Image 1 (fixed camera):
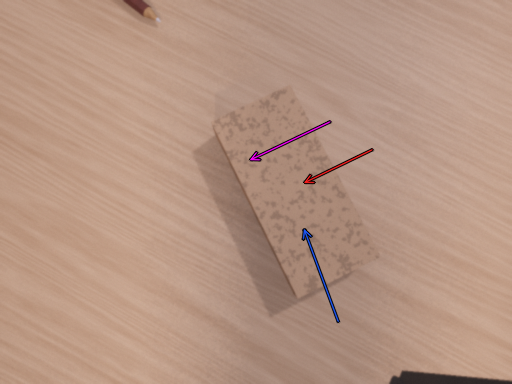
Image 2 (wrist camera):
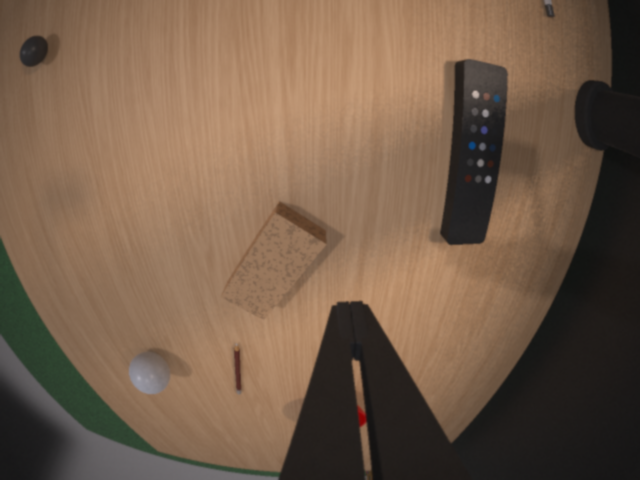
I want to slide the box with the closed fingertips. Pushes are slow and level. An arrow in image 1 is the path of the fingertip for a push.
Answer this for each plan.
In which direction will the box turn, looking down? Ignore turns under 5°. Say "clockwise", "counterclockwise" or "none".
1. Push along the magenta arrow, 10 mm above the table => counterclockwise
